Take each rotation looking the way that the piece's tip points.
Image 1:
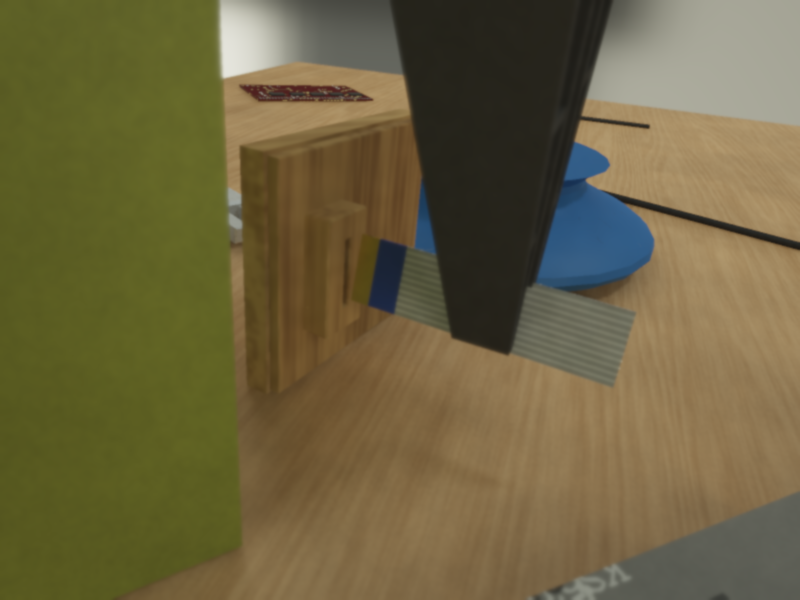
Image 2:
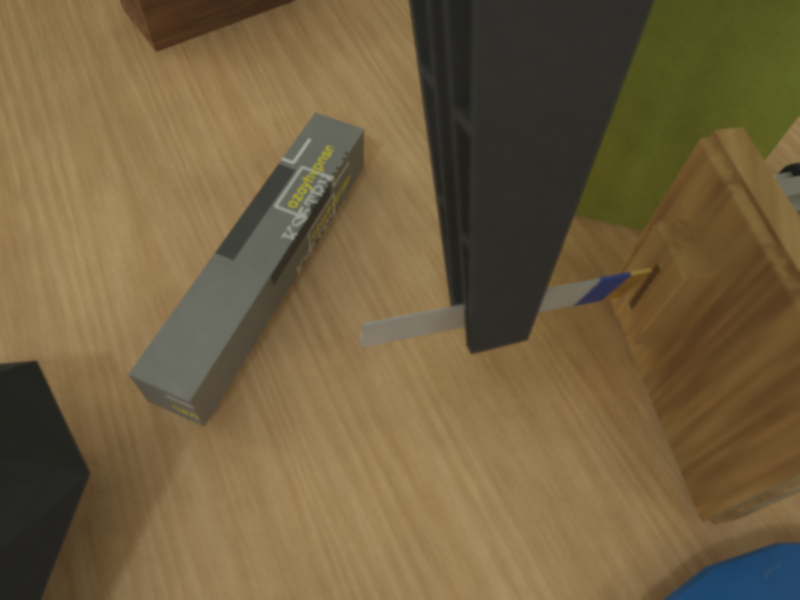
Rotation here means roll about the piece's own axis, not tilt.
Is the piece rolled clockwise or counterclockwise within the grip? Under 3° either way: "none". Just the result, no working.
Clockwise
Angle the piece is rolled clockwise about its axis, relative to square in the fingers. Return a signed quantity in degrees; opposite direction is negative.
+28.9
